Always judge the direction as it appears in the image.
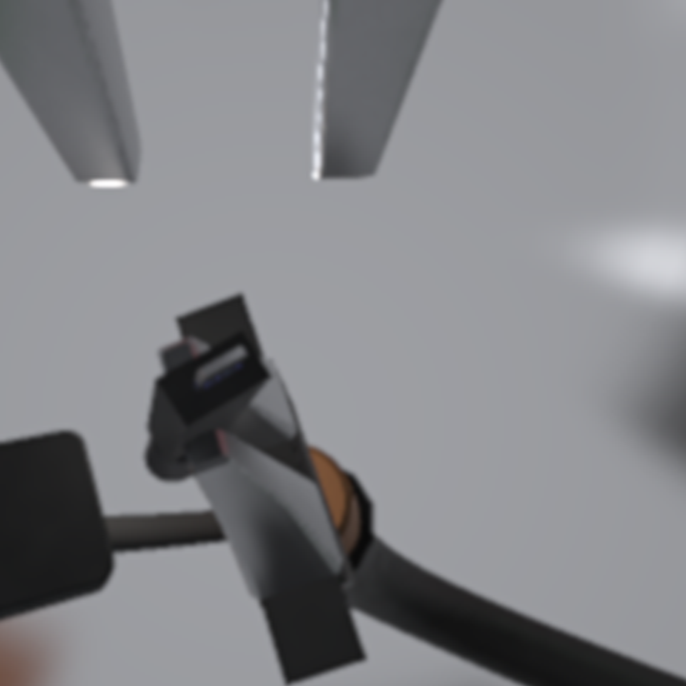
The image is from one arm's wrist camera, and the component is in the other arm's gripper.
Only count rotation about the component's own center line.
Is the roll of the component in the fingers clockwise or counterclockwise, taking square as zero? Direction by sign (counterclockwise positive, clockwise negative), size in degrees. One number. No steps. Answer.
18
